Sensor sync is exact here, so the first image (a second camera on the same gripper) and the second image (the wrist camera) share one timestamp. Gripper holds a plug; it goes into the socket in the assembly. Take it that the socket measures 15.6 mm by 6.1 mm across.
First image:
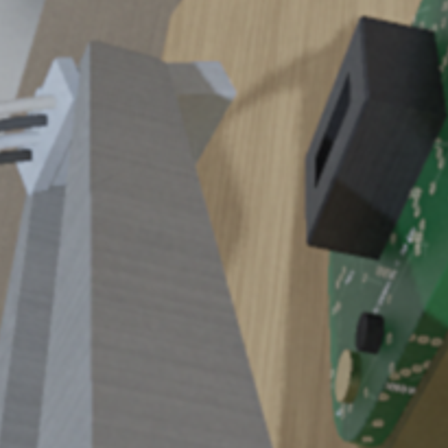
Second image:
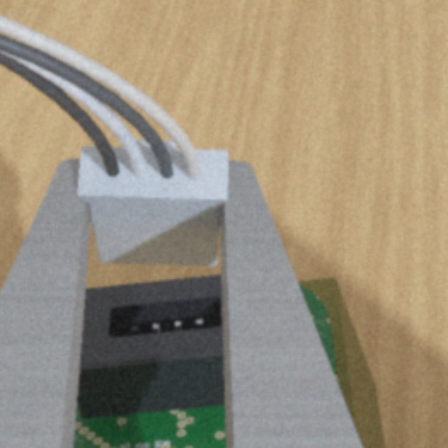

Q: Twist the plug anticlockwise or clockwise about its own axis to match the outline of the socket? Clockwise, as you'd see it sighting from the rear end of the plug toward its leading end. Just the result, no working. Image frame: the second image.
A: Anticlockwise

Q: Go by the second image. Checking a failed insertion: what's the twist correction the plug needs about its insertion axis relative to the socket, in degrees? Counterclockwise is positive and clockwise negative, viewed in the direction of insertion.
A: 3.8°

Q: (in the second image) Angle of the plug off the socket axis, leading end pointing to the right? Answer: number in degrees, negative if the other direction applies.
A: -2.5

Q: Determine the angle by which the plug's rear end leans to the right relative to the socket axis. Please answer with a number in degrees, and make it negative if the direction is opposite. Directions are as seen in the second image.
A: 2.5

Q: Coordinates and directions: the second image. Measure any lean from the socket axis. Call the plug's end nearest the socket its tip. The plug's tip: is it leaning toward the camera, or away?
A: away

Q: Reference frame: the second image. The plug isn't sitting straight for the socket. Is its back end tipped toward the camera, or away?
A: Toward

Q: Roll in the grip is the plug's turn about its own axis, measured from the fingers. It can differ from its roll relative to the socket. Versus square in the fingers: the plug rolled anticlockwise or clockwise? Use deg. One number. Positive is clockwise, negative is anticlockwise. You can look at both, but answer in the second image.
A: 1.9

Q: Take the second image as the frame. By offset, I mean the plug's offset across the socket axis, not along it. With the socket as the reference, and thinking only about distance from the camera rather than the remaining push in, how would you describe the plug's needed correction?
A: Further from the camera

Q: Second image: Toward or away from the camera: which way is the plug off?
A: Toward the camera
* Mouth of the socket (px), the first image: (332, 131)
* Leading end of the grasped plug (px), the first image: (205, 118)
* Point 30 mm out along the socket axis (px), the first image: (97, 81)
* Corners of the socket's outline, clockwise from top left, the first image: (349, 69), (351, 101), (315, 191), (314, 158)
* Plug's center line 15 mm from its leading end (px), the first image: (95, 125)
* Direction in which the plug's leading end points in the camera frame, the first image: [0.86, -0.02, 0.50]
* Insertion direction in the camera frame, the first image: [0.98, 0.21, 0.06]
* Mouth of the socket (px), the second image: (165, 316)
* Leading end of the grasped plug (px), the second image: (159, 245)
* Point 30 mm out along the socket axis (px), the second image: (128, 138)
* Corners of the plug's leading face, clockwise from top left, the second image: (101, 223), (219, 226), (217, 267), (98, 263)
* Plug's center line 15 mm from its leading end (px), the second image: (155, 197)
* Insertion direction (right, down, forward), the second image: [0.13, 0.83, 0.54]
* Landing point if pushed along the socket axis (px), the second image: (178, 339)
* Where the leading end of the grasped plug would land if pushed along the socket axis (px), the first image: (337, 145)

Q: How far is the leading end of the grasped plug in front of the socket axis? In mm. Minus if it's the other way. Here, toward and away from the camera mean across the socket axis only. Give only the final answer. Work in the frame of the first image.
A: 4.7

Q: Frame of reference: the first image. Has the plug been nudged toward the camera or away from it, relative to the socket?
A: Toward it
